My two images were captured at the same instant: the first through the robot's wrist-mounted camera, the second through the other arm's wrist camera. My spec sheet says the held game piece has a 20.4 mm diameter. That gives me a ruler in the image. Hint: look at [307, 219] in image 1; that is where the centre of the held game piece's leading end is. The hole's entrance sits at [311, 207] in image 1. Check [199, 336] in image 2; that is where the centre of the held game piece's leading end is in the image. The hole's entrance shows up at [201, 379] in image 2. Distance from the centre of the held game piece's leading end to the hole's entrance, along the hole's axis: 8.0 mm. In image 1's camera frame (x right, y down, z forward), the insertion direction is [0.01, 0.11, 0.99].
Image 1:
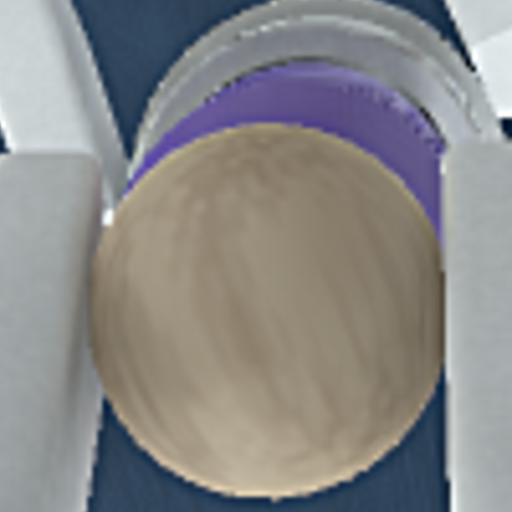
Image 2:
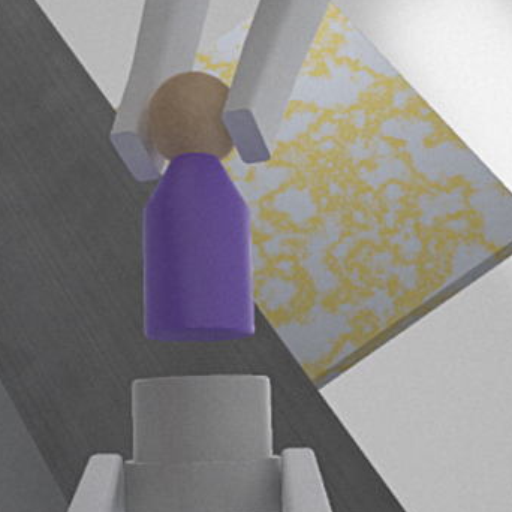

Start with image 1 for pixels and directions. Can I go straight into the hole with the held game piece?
Yes. It's lined up and straight, so push it straight in.
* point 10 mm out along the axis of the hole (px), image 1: [304, 223]
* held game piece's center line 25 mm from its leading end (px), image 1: [287, 266]
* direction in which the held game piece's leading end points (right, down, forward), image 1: [0.01, 0.11, 0.99]
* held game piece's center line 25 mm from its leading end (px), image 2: [196, 205]
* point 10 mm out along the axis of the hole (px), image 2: [200, 325]
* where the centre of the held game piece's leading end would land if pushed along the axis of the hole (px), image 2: [200, 379]
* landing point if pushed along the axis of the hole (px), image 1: [313, 207]
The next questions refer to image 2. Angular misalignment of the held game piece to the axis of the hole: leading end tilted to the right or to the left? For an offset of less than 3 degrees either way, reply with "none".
none
